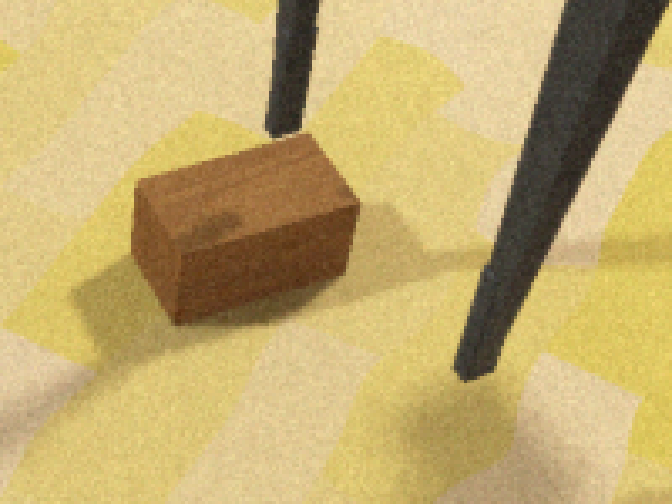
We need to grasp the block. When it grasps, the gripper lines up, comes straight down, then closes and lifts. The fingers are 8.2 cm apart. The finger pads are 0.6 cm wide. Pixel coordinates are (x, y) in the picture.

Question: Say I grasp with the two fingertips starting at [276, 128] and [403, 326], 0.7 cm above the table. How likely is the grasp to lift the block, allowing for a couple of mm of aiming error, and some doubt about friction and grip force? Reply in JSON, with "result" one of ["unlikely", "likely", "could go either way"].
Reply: {"result": "could go either way"}
